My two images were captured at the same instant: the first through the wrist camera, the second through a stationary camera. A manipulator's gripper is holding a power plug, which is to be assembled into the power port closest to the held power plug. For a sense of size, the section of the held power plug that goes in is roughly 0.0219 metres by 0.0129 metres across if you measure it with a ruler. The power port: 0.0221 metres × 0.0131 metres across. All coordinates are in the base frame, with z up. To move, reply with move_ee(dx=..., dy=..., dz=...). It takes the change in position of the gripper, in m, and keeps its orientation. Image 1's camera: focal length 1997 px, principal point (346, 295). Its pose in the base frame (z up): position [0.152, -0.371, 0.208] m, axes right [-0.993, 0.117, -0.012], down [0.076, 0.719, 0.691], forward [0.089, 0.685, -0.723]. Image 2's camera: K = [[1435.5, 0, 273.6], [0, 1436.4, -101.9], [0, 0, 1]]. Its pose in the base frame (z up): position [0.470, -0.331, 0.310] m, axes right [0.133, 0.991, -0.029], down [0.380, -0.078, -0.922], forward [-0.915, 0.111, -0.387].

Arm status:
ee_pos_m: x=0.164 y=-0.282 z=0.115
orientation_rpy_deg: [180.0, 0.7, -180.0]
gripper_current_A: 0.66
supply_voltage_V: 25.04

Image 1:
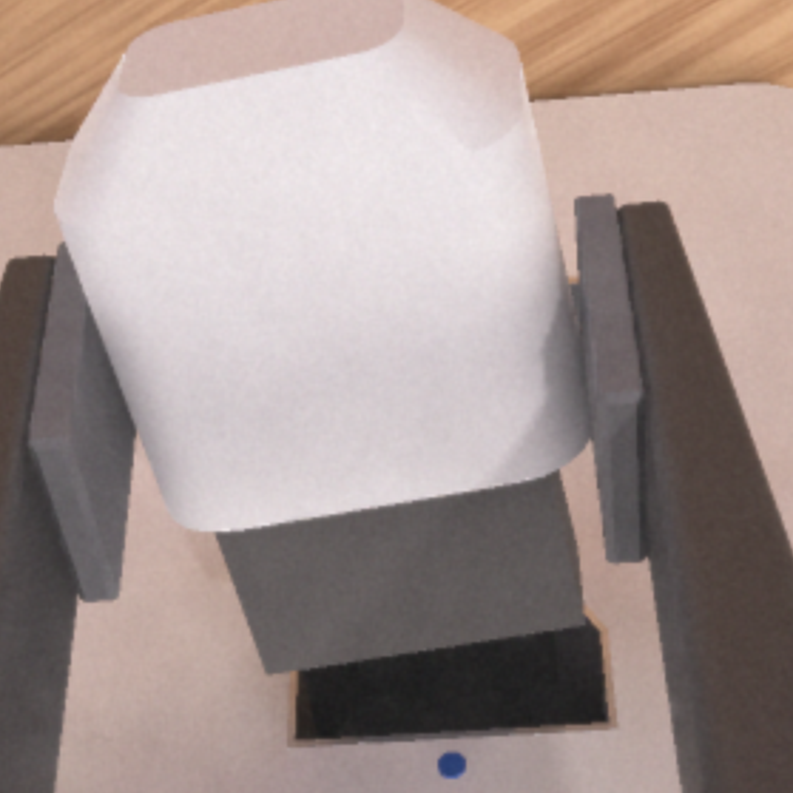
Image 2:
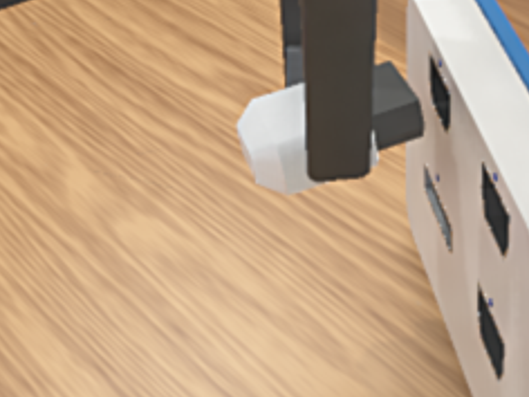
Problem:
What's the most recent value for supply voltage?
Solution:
25.04 V
